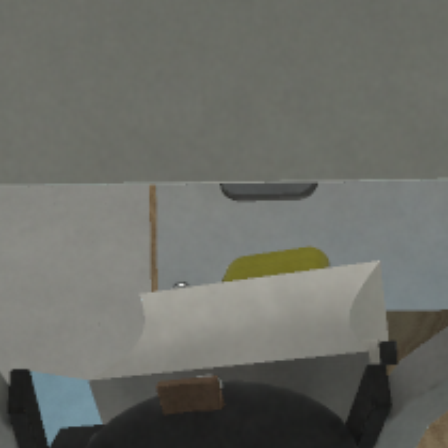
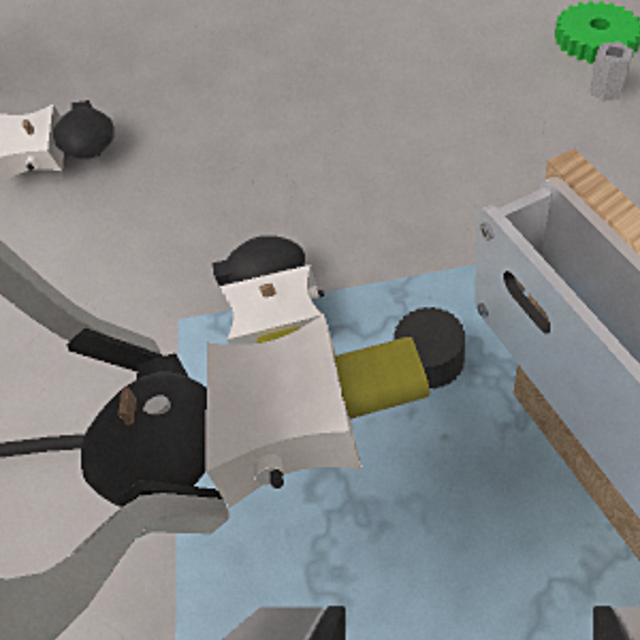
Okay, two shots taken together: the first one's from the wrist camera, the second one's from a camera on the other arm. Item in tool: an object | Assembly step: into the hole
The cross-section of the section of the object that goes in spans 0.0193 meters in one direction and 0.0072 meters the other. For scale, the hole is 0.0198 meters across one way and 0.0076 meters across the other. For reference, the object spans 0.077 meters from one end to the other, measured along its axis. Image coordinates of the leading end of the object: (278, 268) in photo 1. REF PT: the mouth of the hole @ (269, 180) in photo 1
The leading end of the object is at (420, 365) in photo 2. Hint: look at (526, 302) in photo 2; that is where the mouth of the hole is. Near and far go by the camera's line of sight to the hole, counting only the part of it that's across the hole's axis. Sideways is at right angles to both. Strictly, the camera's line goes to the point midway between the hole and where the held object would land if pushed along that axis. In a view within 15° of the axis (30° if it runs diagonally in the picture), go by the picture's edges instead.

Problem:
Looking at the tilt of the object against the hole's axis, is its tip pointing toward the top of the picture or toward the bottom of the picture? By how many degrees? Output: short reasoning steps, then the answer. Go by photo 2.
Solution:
Tip at (420, 365)
50 mm back along its center line: (214, 421)
If it were straight, that would be at (226, 467)
The difference has a component of 47.2 px toward the top of the picture
At about 4.37 px/mm, that's 47.2 / 4.37 = 10.8 mm
Its back end leans asin(10.8 / 50) = 12° that way, so its tip points toward the bottom of the picture
=> 12 degrees down
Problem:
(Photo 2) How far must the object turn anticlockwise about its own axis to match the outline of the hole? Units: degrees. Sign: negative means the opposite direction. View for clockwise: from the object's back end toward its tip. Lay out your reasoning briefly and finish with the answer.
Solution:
Across its tip, its midline runs from (411, 341) to (429, 391)
Matched to the hole, that would run from (411, 336) to (430, 396)
So it's rolled about 14° anticlockwise
=> -14
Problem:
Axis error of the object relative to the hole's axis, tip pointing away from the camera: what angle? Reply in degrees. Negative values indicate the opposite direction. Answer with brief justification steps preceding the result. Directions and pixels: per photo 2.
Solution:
If it were straight, the object would be seen about 78° from end-on
It's seen about 85° from end-on
Its back end leans 85 - 78 = 7° further from the camera, so its tip points nearer to the camera
=> -7
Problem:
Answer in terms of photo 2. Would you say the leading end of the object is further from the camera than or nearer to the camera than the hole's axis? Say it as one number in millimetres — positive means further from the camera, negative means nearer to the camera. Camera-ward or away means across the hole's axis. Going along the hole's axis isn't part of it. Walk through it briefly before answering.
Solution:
Photo 2: tip at (420, 365), hole at (526, 302)
Photo 1: tip at (278, 268), hole at (269, 180)
Let g be the gap along the axis, d the offset away from photo 2's camera, and s the offset downward in photo 2
s ≈ 1.8 mm
In photo 2 it looks 30.4 mm out along the axis: 0.91 g + 0.4 d = 30.4
In photo 1 it looks -3.3 mm across the axis (right is positive): -0.77 d + 0.64 s = -3.3
Solving: g = 30.9 mm, d = 5.8 mm
=> 5.8
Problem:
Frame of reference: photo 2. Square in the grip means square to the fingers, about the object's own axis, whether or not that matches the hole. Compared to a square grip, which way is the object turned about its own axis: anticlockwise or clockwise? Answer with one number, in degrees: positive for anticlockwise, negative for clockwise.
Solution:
14
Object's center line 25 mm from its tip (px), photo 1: (257, 331)
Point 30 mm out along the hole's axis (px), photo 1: (286, 236)
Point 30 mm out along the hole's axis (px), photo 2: (424, 355)
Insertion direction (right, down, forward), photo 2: [0.84, -0.44, 0.30]
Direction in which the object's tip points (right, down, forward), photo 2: [0.95, -0.25, 0.17]
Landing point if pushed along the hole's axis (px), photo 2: (521, 312)
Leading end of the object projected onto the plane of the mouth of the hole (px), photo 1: (261, 208)
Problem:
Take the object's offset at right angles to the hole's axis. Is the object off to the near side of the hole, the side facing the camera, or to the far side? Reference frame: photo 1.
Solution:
far
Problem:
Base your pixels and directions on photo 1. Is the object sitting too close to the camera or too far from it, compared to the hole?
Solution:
Too far
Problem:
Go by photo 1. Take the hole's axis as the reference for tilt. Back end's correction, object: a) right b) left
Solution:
a
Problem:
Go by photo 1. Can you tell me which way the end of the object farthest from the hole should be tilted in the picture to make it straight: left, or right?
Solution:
Right
